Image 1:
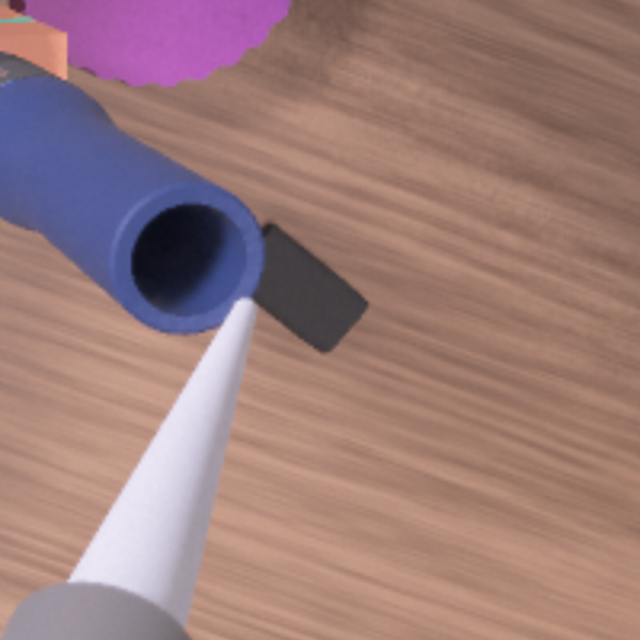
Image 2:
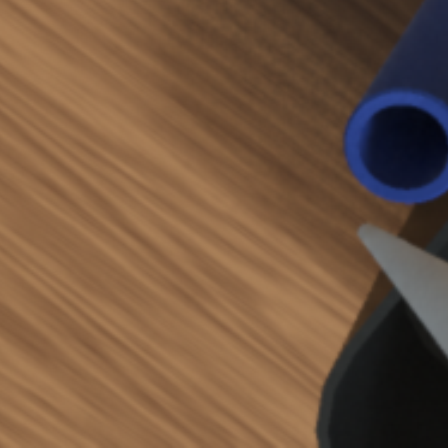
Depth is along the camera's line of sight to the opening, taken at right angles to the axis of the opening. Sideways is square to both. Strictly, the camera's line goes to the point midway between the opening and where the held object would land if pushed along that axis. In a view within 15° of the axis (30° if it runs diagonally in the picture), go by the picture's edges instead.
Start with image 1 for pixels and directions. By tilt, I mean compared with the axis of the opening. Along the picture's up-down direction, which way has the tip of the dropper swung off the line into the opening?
Upward

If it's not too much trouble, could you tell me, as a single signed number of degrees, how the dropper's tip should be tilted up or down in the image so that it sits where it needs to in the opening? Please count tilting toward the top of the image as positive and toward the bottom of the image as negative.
-19°

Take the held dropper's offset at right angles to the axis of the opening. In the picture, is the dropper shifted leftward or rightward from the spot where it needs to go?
It's shifted leftward.

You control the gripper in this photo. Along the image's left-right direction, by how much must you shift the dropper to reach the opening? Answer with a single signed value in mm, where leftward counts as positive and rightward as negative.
-0.8 mm

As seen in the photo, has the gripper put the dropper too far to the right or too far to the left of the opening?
It has put it too far to the left.

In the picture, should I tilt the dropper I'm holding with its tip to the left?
Yes

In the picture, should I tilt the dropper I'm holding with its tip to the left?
Yes
